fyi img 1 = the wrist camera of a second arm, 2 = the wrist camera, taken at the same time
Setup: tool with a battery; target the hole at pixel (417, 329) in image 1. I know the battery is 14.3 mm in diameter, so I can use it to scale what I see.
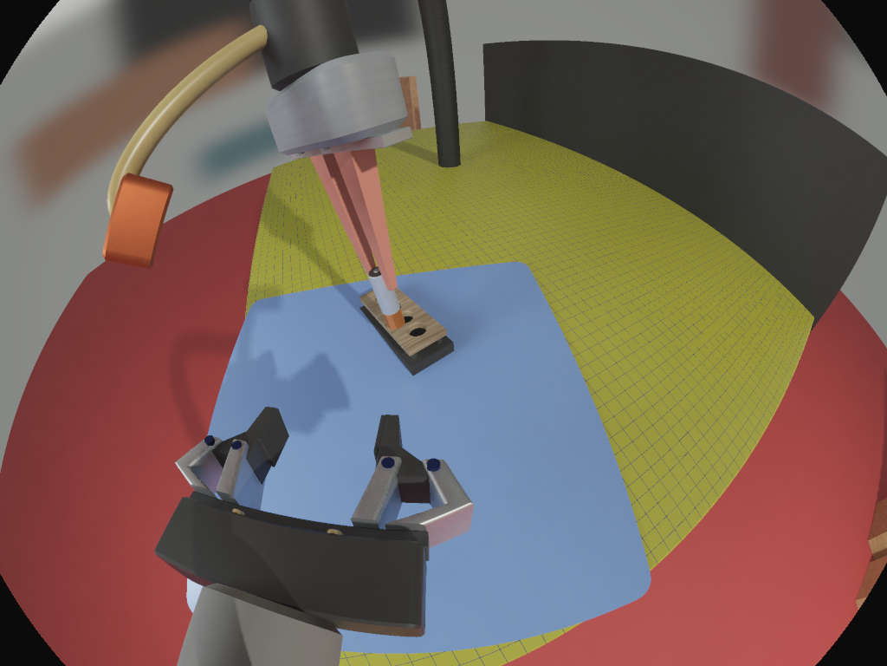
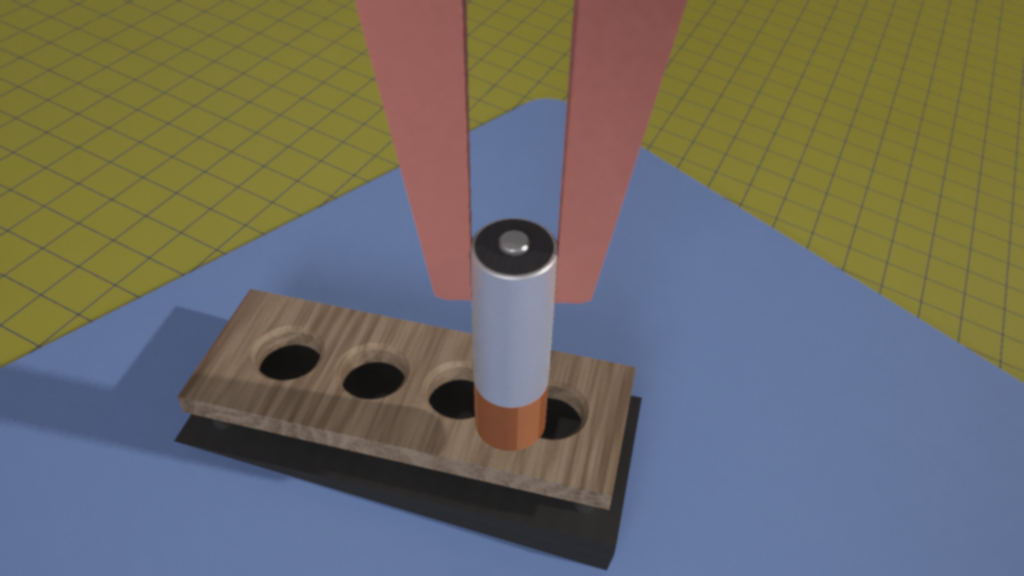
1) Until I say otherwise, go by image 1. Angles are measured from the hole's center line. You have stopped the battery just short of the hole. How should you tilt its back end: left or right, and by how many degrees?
Right, 3°
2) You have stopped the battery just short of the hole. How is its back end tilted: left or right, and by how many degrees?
Left, 3°
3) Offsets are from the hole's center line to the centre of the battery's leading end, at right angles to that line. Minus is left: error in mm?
-15 mm
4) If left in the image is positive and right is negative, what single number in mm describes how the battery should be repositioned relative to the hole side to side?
-15 mm
